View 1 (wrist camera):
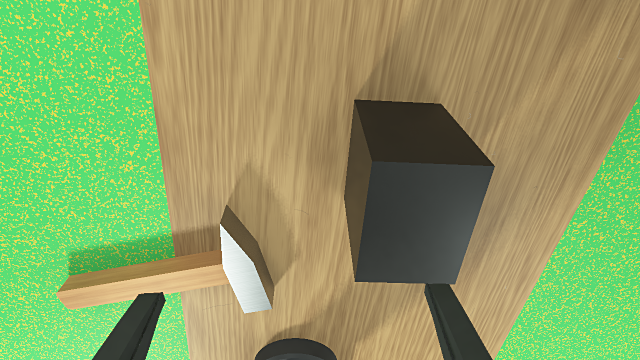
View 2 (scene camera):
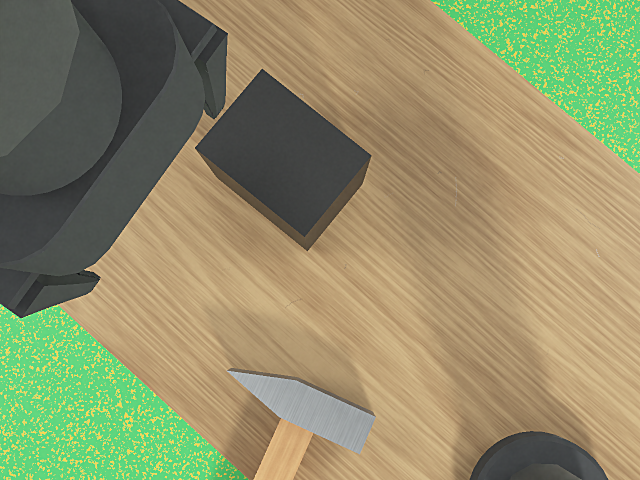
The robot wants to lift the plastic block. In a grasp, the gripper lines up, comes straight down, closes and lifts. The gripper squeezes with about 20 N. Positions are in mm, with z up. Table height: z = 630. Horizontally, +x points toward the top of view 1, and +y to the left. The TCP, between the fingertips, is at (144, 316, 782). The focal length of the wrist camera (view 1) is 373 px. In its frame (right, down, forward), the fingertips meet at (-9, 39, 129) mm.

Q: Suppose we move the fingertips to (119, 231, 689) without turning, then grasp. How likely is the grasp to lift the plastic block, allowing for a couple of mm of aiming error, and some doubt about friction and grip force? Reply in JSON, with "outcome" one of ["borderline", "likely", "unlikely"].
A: {"outcome": "unlikely"}
